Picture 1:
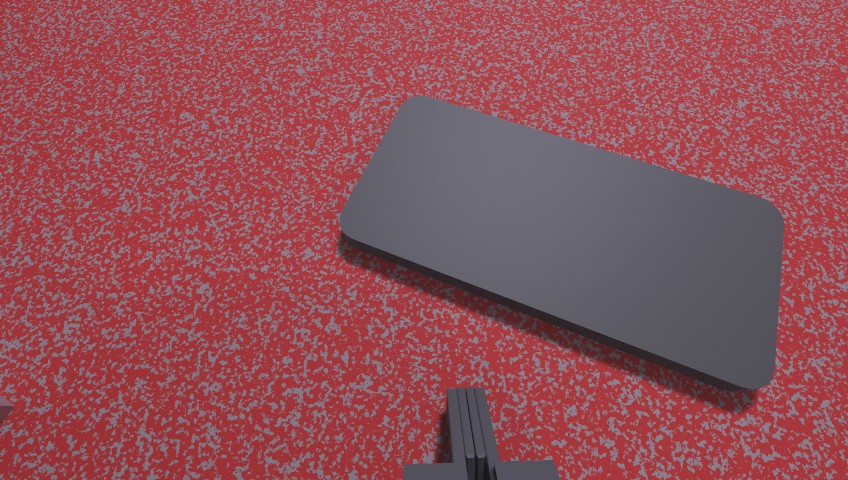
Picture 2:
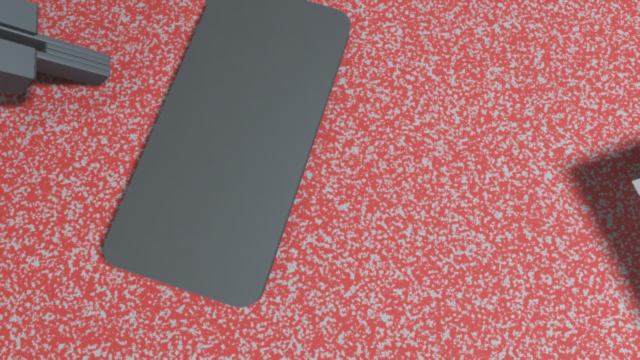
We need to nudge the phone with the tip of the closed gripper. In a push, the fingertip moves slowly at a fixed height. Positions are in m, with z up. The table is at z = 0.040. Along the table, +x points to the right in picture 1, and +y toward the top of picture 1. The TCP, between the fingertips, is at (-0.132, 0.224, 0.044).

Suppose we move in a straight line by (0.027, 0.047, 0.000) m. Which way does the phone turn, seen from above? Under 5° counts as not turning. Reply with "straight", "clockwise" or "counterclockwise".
straight
